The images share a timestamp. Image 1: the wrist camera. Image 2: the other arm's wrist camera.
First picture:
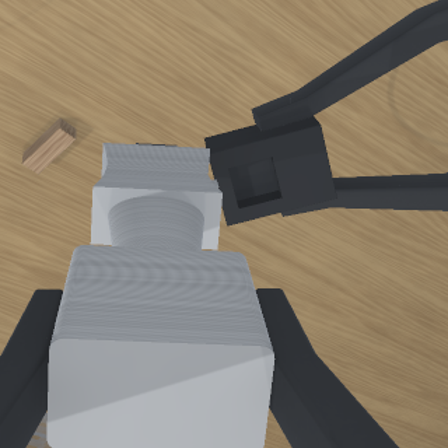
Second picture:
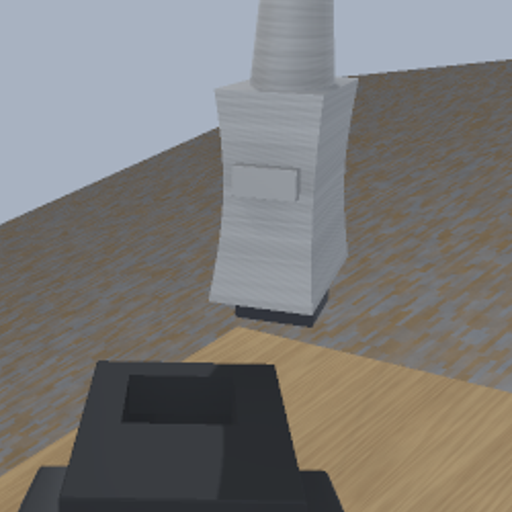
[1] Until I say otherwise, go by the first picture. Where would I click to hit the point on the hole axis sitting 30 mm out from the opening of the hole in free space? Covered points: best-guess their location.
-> x=271, y=226
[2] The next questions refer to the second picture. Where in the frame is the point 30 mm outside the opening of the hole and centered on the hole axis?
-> x=185, y=188
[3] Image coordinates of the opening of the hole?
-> x=180, y=398
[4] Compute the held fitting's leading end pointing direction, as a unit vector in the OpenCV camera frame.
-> [-0.03, 0.98, 0.20]
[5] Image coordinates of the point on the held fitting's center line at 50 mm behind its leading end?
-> x=296, y=18
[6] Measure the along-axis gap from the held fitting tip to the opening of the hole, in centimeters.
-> 0.27 cm
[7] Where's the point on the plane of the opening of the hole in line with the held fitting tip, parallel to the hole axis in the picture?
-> x=282, y=324
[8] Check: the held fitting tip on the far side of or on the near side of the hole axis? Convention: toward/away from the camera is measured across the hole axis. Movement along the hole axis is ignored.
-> Far side
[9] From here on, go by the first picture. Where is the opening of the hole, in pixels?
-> x=255, y=183
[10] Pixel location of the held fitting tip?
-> x=155, y=162
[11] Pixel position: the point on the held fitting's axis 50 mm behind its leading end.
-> x=156, y=238
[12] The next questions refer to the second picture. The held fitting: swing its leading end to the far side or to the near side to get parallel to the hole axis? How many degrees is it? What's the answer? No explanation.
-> Near side, 1°
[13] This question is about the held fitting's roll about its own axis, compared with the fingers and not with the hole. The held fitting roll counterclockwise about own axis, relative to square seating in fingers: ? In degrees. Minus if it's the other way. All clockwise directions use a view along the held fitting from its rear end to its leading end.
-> -3
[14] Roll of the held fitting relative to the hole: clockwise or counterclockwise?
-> Clockwise
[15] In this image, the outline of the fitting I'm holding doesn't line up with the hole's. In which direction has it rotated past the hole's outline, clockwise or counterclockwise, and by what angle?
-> Clockwise, 19°.
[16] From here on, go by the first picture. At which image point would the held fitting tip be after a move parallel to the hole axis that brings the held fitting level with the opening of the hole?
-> x=155, y=159
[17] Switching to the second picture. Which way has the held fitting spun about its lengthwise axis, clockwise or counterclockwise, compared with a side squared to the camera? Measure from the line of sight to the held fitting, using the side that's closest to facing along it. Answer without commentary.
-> Clockwise
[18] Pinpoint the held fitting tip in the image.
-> x=282, y=310
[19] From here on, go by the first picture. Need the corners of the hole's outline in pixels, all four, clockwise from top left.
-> x=227, y=168, x=272, y=156, x=282, y=197, x=238, y=208
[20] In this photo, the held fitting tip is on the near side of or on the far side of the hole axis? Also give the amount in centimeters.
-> Near side, 1.50 cm
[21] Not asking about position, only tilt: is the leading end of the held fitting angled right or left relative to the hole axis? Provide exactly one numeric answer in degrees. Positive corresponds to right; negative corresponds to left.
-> -1
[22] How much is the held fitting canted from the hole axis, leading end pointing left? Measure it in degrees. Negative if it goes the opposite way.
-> 1
